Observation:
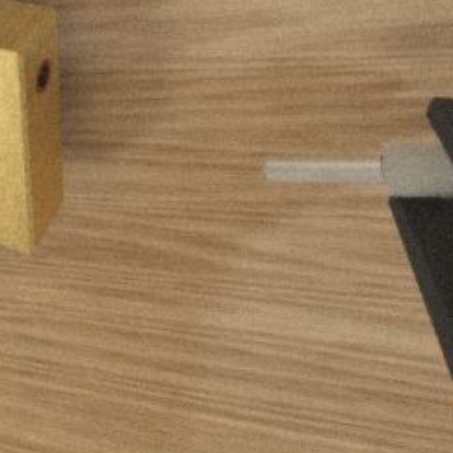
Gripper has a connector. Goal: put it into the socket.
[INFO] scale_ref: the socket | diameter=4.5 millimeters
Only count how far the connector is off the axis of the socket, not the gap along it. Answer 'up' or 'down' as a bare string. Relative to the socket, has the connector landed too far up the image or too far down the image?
down

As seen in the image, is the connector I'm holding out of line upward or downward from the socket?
downward

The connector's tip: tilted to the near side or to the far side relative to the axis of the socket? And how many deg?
12.8° to the far side

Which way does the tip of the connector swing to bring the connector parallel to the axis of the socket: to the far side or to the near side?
Near side

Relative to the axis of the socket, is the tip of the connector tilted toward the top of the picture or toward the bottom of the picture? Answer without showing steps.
Down

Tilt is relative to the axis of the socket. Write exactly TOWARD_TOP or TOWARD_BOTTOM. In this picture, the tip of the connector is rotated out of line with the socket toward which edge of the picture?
TOWARD_BOTTOM
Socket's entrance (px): [43, 76]
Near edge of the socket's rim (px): [39, 74]
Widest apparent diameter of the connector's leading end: 19 px
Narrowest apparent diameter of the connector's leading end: 6 px
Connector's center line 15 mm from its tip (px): [366, 168]
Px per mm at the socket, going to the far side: 2.0
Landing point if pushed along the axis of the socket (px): [36, 107]
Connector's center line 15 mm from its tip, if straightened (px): [368, 195]
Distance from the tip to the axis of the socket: 5.6 mm
